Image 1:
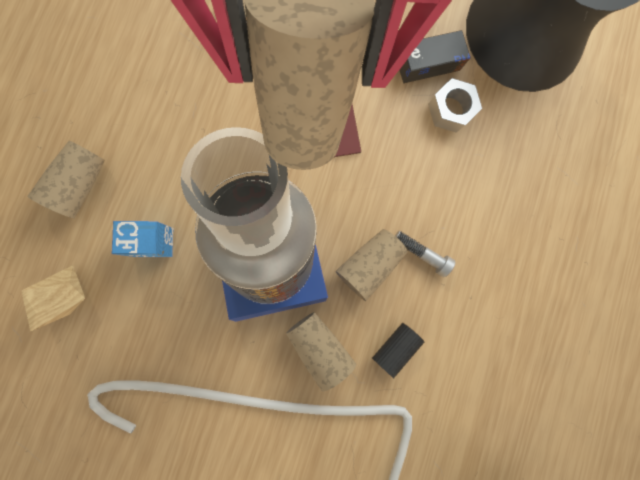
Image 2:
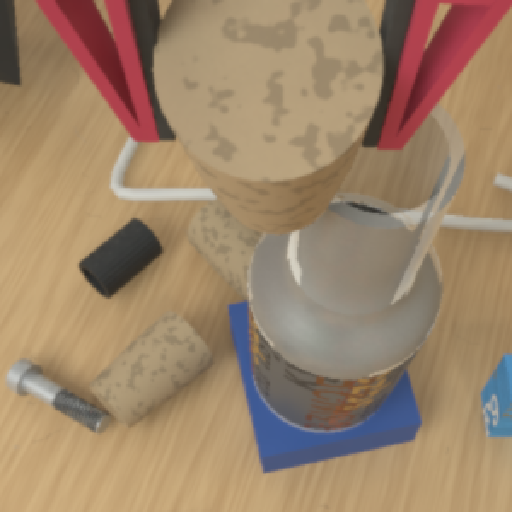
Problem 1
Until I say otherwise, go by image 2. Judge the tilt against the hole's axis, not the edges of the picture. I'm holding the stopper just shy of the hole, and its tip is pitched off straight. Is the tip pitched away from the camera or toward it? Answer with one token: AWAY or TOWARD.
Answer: AWAY

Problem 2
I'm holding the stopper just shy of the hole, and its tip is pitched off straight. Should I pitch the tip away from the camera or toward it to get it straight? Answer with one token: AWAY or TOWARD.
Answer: TOWARD

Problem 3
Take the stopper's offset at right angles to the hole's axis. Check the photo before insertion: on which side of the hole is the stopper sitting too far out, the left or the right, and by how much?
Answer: The left, 16.5 mm

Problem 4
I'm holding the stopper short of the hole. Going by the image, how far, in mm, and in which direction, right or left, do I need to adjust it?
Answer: 16.5 mm, right

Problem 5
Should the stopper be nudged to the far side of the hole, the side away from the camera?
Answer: Yes
